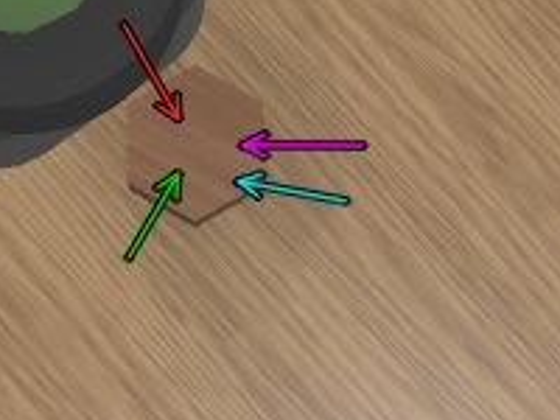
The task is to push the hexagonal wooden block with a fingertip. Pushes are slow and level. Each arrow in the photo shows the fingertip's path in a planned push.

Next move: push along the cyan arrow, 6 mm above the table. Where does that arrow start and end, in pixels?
From (346, 201) to (238, 181)

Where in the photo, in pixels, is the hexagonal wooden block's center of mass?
(195, 147)

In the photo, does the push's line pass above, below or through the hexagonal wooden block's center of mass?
Below it

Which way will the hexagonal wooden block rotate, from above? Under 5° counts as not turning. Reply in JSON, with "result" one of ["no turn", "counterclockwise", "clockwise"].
{"result": "clockwise"}
